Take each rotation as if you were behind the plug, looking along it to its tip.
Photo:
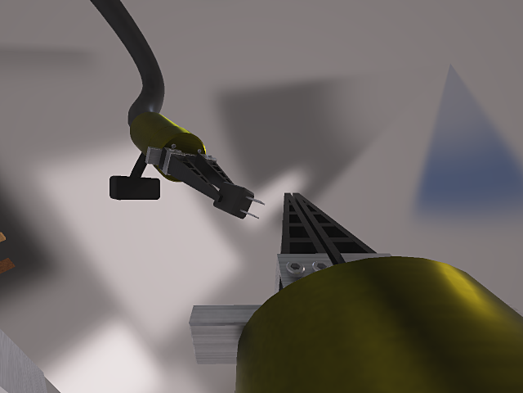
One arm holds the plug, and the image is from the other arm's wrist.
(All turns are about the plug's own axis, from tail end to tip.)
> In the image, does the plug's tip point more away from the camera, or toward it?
Toward

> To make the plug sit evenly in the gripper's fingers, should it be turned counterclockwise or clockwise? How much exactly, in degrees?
19.7° clockwise

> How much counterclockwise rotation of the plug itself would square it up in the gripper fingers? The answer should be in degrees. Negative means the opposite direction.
-19.7
